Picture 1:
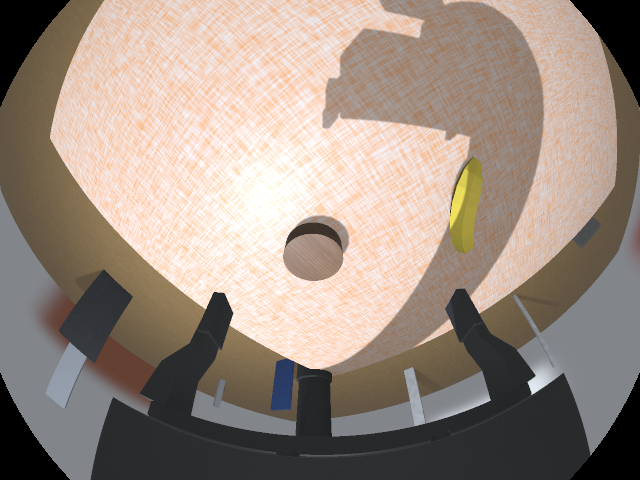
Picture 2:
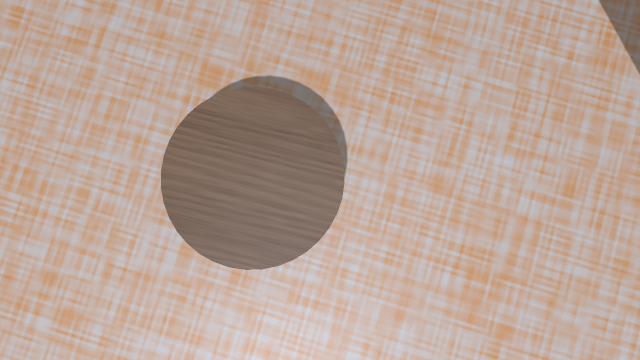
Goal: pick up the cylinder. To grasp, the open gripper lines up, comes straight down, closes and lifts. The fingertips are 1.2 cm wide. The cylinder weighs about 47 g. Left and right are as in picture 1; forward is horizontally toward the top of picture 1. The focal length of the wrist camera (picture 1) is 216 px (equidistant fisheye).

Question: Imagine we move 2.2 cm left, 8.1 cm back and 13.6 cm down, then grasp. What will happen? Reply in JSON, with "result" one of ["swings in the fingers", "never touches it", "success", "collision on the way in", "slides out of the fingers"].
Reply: {"result": "success"}

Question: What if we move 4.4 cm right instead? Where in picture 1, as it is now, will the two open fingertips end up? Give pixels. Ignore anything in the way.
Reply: [327, 307] and [506, 290]

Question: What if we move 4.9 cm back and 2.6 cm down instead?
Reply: [261, 319] and [408, 317]
